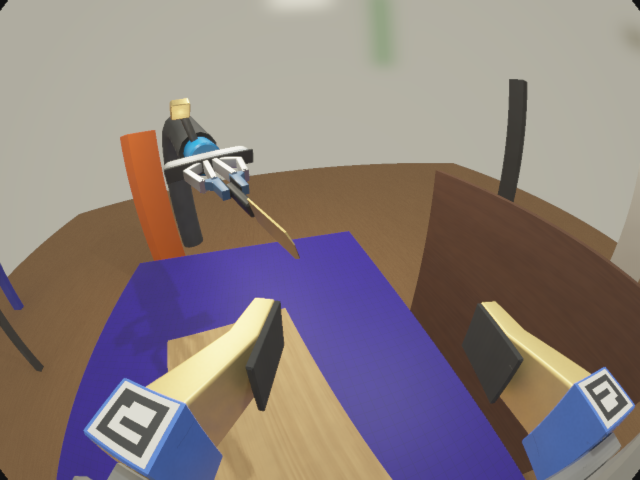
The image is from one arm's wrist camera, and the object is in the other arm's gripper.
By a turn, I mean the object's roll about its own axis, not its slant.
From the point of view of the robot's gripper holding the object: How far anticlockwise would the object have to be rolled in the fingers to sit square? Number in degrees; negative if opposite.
16.8
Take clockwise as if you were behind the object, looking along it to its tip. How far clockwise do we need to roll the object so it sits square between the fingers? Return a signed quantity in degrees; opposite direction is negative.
-16.8
